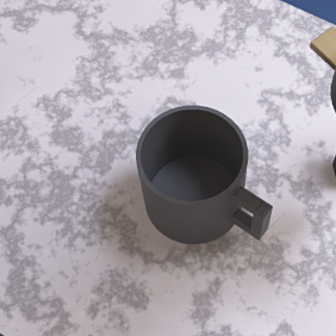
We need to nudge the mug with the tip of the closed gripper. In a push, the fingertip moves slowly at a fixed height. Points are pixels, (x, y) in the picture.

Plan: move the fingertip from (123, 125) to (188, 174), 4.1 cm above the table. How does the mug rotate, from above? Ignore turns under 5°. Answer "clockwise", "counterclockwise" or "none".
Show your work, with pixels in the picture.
In the picture, it goes mostly right.
The center of mass is at (199, 185).
The push's line passes through the center of mass.
Pushing right, through the center of mass, slides it with almost no turn.
Answer: none
